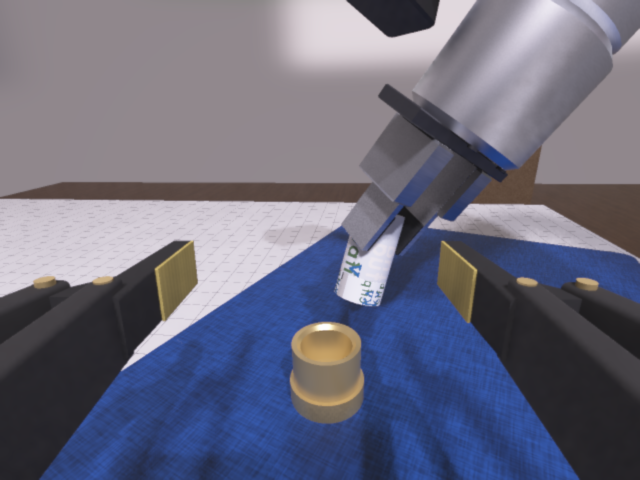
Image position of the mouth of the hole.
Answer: (326, 341)
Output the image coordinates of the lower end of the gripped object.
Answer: (356, 297)
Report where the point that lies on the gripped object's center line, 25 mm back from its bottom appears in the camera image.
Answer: (368, 254)
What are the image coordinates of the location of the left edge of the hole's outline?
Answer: (300, 341)
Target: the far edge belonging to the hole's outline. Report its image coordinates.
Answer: (327, 326)
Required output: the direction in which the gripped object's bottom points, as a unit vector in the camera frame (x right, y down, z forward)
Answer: [-0.26, 0.96, 0.10]
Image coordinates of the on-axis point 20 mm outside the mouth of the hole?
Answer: (325, 309)
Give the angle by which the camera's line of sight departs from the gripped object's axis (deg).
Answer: 77 degrees
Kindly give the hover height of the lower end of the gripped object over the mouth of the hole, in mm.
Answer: 17.5 mm
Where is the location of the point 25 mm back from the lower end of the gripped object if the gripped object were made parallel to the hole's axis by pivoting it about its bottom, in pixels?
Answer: (357, 256)
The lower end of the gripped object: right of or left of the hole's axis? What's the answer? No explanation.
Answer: Right
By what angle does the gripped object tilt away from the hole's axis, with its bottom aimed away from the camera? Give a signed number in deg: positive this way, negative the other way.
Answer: -15
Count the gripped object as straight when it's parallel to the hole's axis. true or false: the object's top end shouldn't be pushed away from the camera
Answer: true
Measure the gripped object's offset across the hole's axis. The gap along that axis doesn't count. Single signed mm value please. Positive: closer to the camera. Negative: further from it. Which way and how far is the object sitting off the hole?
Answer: -16.4
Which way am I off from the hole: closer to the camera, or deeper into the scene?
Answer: Deeper into the scene.
